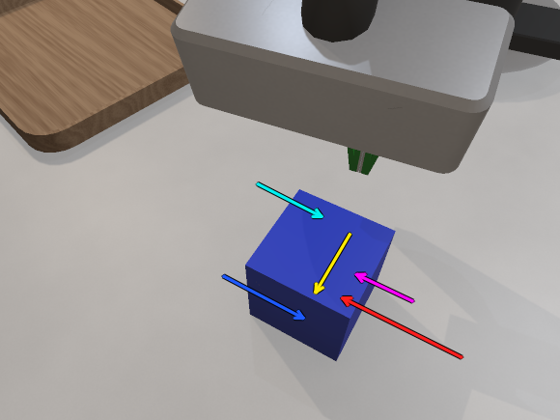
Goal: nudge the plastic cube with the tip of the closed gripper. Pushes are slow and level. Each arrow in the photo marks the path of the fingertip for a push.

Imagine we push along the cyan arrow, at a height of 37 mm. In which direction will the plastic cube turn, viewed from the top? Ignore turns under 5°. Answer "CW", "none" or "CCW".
CW
